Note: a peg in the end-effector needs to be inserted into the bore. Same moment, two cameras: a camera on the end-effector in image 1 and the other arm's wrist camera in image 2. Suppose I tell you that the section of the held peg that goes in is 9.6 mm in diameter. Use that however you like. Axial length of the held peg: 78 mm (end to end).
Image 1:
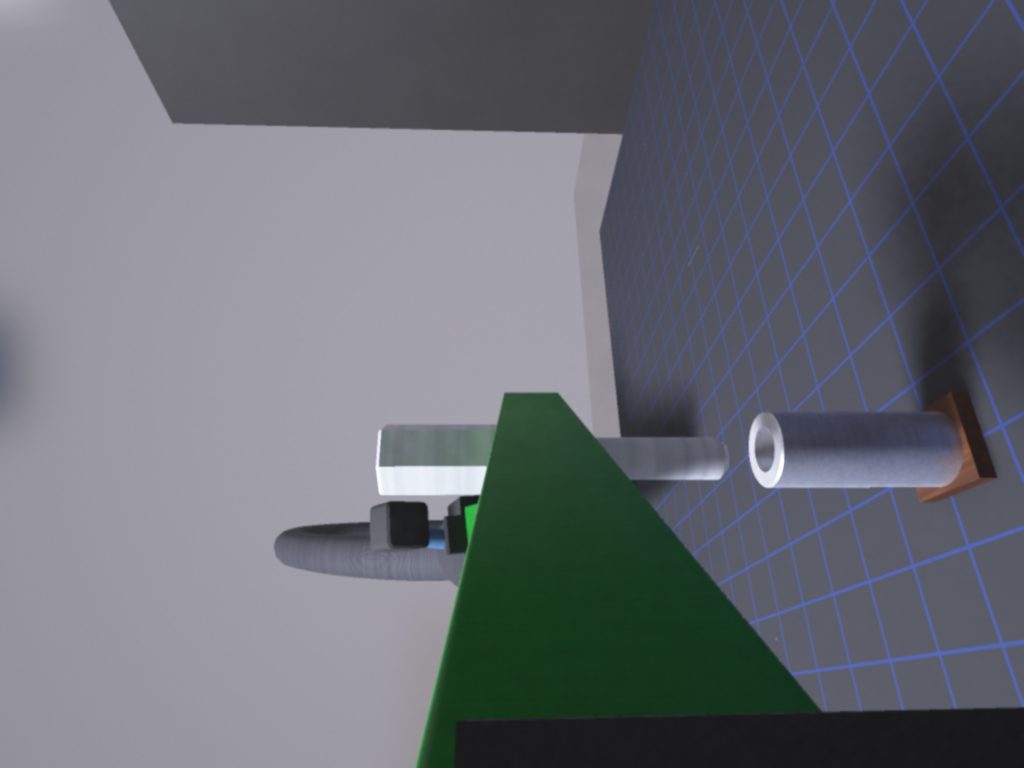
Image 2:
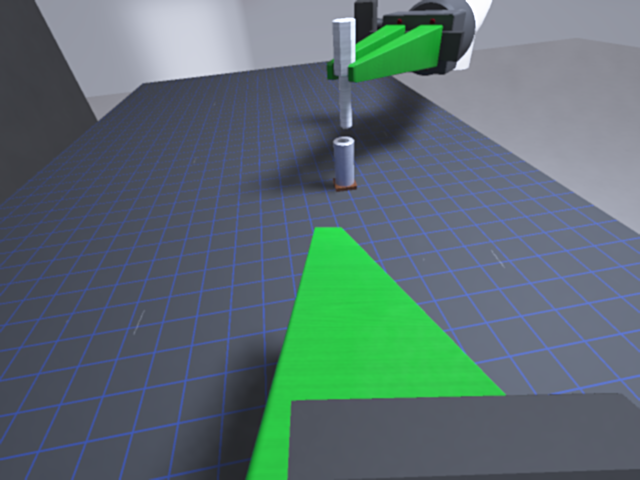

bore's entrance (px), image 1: [764, 449]
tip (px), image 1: [723, 458]
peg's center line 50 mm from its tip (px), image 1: [505, 458]
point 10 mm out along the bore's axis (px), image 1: [722, 449]
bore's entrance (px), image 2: [343, 140]
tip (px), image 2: [346, 127]
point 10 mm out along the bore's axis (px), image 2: [343, 129]
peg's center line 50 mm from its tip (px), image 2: [344, 63]
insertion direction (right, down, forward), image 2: [0.08, 0.77, 0.64]
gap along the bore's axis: 11 mm
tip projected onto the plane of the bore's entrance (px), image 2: [346, 139]
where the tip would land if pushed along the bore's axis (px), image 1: [770, 458]
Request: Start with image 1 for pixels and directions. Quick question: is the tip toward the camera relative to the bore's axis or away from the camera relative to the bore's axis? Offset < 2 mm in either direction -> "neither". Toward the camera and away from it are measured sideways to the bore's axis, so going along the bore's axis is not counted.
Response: toward
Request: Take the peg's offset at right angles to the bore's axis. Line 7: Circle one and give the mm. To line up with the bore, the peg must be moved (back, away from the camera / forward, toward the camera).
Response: Back, away from the camera, 3 mm
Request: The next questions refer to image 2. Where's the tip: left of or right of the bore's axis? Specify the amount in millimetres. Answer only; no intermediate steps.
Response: right, 3 mm
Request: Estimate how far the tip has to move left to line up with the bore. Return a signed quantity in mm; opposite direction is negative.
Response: 3
